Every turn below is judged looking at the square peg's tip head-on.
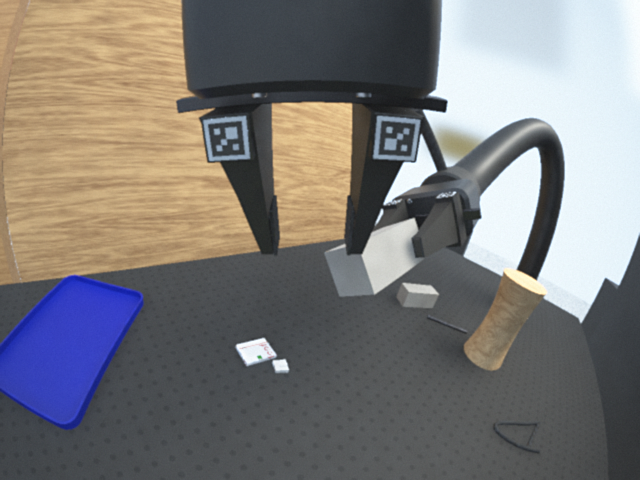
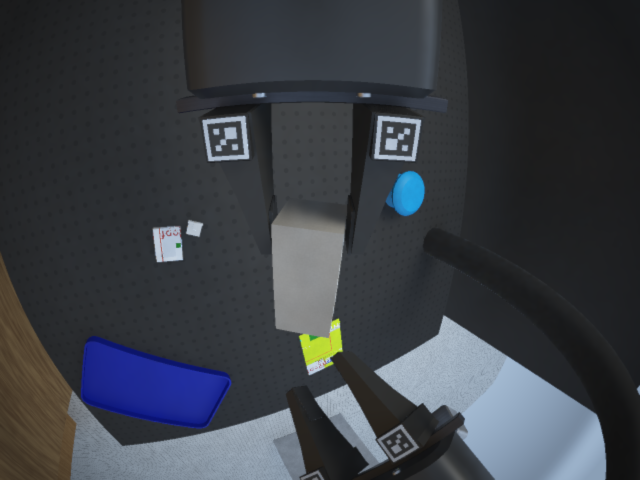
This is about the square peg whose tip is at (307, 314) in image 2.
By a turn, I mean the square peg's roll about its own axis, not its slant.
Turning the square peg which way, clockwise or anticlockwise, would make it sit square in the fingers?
clockwise
